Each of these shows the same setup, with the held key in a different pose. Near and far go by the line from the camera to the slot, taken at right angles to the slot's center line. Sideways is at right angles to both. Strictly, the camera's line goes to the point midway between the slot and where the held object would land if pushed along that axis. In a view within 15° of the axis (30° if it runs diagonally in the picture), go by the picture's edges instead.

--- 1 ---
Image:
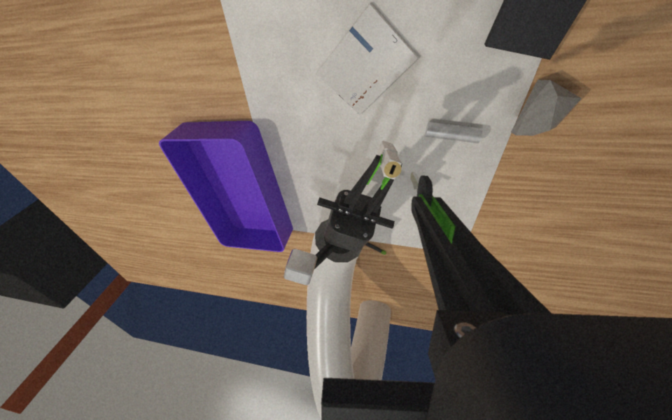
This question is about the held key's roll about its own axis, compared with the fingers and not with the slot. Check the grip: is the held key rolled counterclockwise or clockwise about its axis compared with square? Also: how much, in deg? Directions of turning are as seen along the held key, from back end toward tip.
0°
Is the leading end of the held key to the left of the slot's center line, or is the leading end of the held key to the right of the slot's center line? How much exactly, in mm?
10 mm right
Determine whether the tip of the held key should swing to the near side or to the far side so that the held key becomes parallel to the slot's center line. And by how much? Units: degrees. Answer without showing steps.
1° to the near side

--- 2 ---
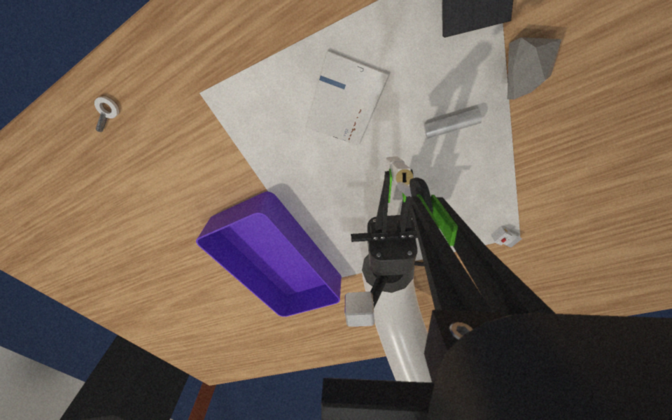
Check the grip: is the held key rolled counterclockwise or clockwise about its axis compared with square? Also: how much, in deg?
16° counterclockwise
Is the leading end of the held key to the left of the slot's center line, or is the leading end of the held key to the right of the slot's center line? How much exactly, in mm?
7 mm left
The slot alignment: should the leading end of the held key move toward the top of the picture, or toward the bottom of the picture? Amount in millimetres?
3 mm up
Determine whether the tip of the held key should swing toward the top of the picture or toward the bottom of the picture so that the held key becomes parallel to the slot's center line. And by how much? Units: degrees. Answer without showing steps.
3° up

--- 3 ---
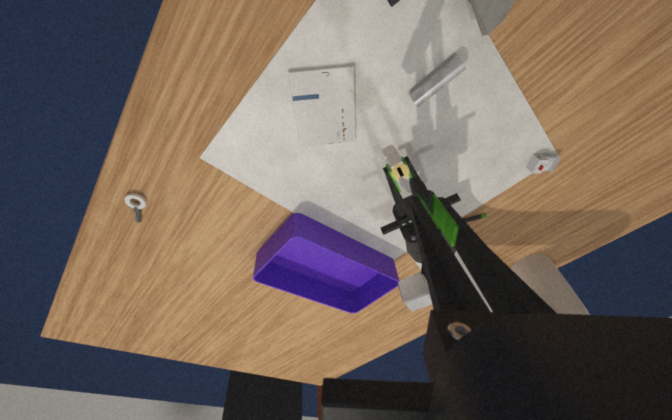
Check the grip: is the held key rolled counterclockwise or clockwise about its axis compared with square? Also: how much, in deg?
20° counterclockwise
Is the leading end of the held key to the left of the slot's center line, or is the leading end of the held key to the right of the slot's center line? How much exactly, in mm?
3 mm left
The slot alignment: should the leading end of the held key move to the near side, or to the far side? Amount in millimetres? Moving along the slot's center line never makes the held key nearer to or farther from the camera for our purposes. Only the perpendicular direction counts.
0 mm
